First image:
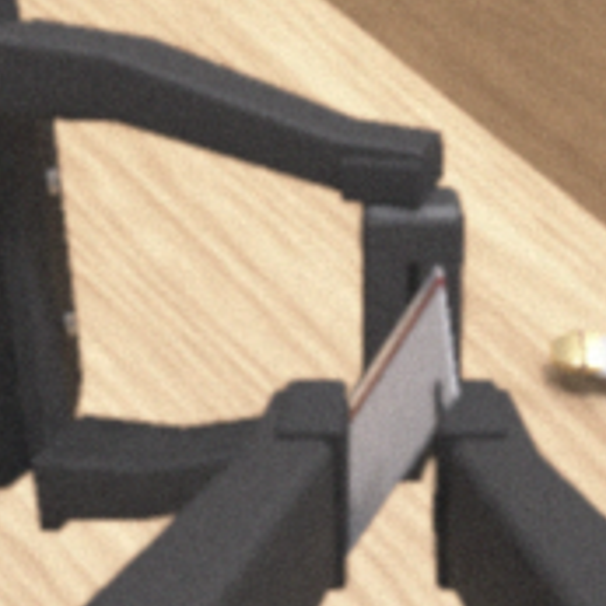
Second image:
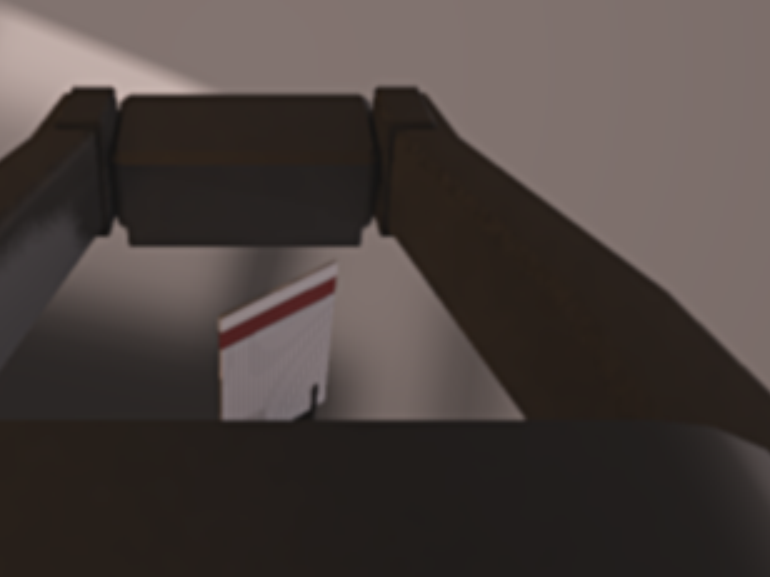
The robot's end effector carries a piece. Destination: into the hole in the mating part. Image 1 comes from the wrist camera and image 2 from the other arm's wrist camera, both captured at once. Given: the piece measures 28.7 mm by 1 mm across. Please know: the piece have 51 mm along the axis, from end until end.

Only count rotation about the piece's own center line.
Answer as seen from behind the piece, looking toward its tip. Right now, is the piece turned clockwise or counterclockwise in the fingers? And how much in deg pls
clockwise, 31°
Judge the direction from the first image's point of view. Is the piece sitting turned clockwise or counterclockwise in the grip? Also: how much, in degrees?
clockwise, 31°
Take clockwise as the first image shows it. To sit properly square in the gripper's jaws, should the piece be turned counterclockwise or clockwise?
counterclockwise
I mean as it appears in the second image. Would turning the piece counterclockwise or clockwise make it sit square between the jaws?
clockwise
